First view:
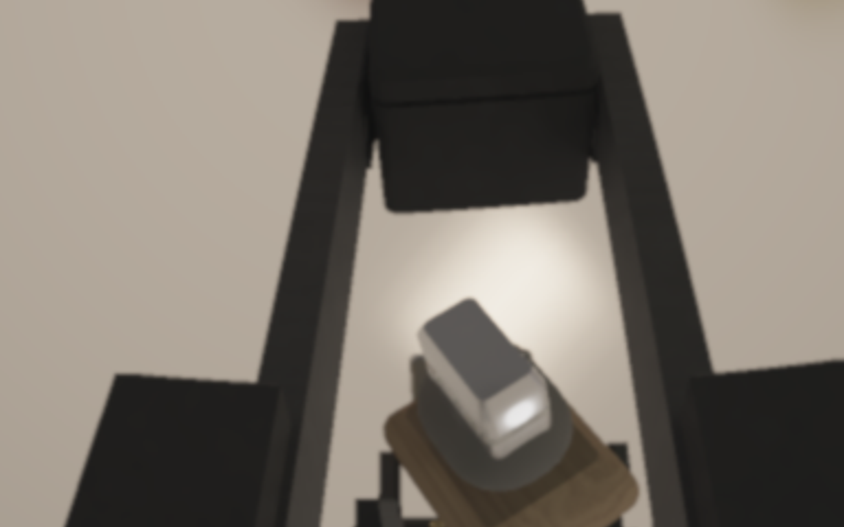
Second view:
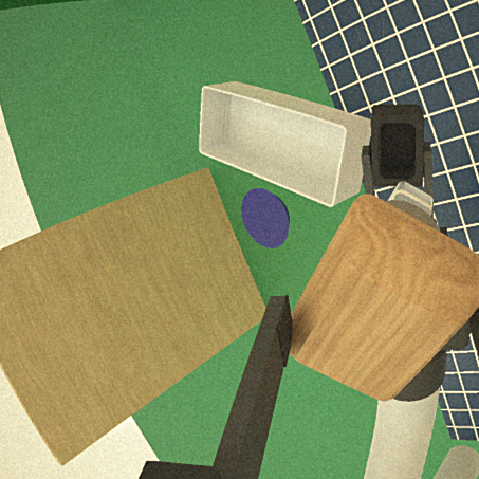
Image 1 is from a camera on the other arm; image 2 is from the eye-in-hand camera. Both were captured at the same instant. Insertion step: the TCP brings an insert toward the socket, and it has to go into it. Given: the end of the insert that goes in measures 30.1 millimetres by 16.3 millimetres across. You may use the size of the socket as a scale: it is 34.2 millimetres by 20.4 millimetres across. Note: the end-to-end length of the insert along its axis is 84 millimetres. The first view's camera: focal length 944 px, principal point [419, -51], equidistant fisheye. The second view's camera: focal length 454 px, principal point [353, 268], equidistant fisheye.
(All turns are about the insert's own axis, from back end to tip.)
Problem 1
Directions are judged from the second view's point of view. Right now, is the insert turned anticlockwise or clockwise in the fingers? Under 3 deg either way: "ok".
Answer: clockwise

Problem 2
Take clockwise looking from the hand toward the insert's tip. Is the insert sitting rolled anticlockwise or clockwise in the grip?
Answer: clockwise
